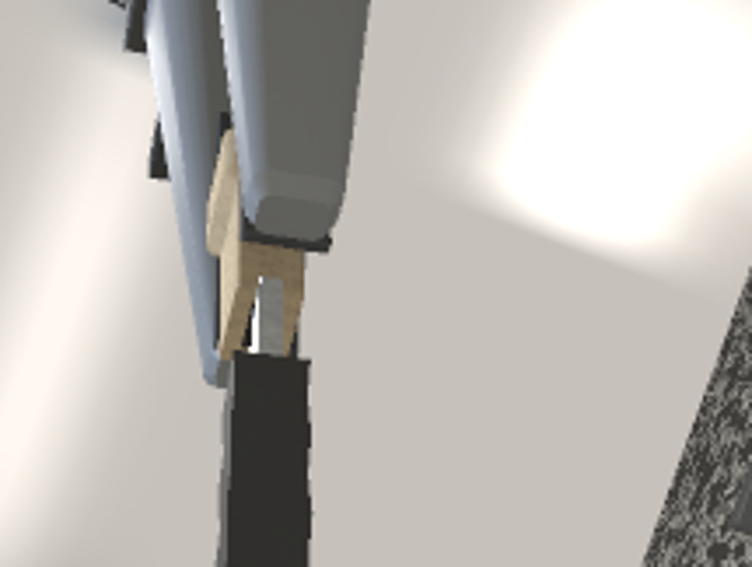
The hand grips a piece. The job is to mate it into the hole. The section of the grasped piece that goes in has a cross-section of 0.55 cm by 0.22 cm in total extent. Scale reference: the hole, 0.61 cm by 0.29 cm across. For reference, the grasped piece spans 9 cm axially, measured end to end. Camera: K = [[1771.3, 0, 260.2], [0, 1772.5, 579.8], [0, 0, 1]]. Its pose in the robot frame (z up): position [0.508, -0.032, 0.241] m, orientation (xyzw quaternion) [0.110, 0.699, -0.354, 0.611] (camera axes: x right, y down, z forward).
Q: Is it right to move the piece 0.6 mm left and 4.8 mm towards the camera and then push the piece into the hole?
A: No. That move goes the wrong way. Tilt the piece's back end 7 degrees away from the camera, pivoting on its tip. Turn it 3 degrees clockwise, as seen from its back end. Move the piece 0.6 mm left and 4.8 mm away from the camera. Then slide it straight in.
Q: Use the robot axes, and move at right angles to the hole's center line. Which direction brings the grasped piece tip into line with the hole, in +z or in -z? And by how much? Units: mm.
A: -z, 0.5 mm
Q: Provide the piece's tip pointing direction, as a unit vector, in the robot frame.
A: [0.14, -0.96, 0.24]
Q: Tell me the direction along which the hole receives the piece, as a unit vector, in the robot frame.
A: [0.03, -0.96, 0.28]
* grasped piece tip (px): (267, 296)
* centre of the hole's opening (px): (261, 327)
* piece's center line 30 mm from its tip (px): (263, 509)
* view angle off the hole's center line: 43 degrees
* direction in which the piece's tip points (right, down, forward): [0.01, -0.70, 0.71]
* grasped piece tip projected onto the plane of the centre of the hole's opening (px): (267, 290)
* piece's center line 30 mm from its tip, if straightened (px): (269, 539)
